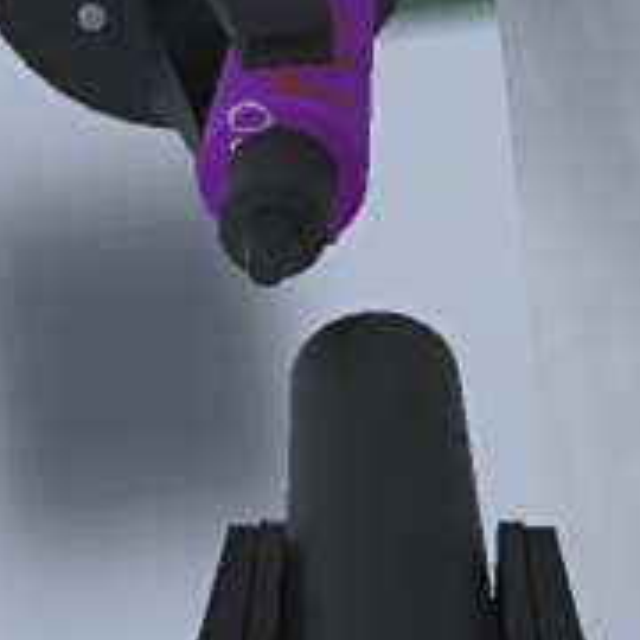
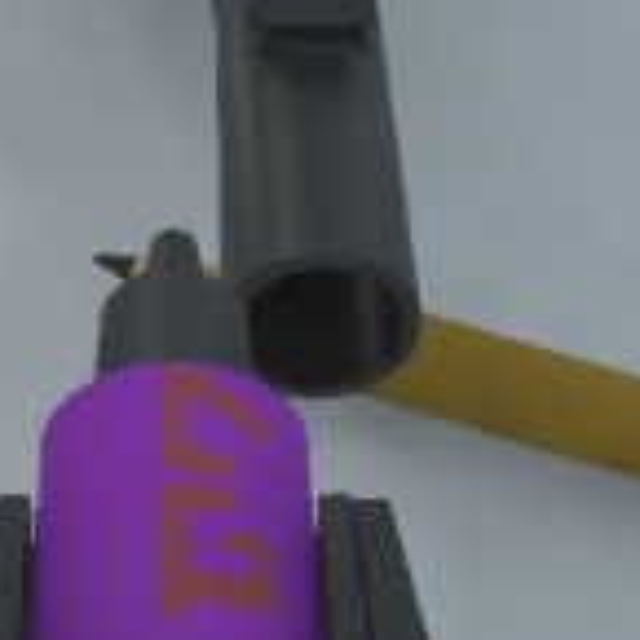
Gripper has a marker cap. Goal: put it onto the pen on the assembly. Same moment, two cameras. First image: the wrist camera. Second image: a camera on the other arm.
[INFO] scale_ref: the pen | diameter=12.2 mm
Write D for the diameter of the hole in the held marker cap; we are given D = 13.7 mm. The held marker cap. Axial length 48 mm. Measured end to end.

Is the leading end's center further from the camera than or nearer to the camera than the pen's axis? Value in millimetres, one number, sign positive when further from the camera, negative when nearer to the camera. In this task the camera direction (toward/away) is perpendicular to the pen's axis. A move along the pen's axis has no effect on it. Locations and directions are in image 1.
+11

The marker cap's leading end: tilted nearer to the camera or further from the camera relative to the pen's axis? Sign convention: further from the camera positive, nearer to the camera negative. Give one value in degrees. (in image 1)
0

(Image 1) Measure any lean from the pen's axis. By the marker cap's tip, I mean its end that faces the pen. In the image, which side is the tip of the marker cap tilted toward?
Left

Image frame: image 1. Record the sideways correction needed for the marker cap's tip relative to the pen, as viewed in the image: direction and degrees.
Right, 3°
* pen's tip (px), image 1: (266, 270)
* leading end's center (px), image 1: (374, 381)
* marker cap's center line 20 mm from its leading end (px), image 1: (382, 506)
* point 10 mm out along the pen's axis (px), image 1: (258, 323)
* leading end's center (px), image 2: (321, 330)
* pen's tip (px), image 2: (173, 246)
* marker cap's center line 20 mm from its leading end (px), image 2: (310, 179)
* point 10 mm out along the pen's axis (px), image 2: (173, 162)
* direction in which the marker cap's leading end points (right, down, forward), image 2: [-0.01, 0.50, -0.86]
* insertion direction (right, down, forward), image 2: [0.00, 0.54, -0.84]
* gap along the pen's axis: 1 mm
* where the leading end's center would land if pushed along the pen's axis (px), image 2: (322, 335)
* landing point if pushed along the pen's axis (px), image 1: (374, 378)
